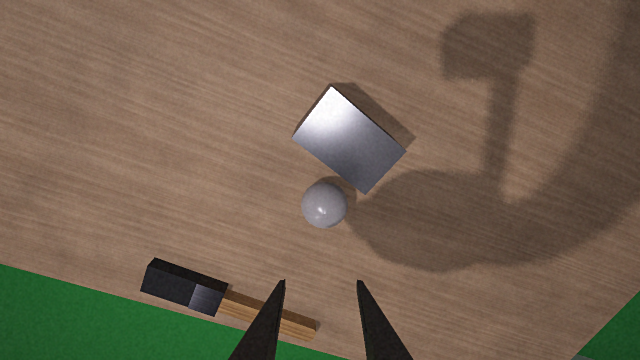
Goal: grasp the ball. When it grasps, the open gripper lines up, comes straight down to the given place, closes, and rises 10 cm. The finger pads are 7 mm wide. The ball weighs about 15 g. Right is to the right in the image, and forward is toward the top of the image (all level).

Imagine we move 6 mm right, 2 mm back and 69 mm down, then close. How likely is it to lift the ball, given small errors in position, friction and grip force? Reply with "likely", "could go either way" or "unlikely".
unlikely
